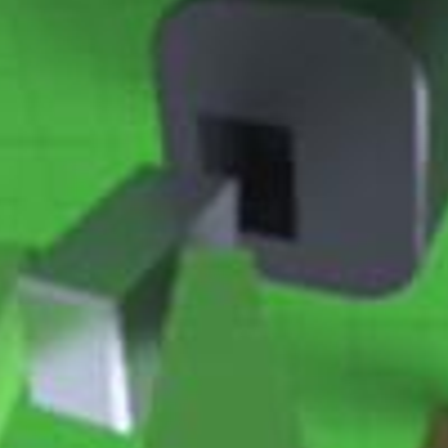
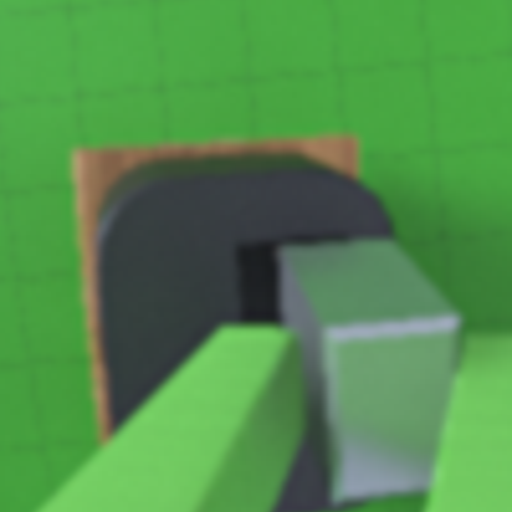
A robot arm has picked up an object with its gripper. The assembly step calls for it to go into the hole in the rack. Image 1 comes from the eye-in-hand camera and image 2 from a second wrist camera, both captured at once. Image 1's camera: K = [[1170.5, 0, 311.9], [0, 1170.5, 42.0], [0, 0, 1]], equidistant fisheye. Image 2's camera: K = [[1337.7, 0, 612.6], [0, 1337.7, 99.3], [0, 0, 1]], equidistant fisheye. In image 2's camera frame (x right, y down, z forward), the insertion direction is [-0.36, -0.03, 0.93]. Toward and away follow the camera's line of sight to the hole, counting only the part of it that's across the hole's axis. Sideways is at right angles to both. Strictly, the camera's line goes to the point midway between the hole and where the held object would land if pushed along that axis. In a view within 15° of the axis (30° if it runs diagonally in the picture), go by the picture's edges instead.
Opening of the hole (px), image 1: (247, 178)
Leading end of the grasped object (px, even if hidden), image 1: (193, 228)
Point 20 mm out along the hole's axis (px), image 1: (173, 278)
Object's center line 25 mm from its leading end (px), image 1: (80, 345)
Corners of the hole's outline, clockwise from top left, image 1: (195, 111), (292, 127), (299, 243), (207, 225)
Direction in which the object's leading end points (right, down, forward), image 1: [0.35, -0.33, 0.88]
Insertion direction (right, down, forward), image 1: [0.35, -0.43, 0.83]
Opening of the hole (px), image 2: (297, 314)
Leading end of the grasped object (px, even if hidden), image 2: (337, 315)
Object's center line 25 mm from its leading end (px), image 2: (391, 403)
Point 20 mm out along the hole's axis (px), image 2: (327, 354)
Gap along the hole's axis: 9 mm
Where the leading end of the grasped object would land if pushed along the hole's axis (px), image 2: (322, 299)
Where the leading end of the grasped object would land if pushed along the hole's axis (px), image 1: (226, 184)

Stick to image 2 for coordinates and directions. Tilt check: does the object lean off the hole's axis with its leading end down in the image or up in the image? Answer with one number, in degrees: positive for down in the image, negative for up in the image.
-6.5

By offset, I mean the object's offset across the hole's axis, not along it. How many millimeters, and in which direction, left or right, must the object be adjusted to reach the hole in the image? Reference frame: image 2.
3 mm, left

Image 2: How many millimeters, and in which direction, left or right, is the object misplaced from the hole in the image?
3 mm, right

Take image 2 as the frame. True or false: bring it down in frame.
True

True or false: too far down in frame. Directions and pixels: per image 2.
False
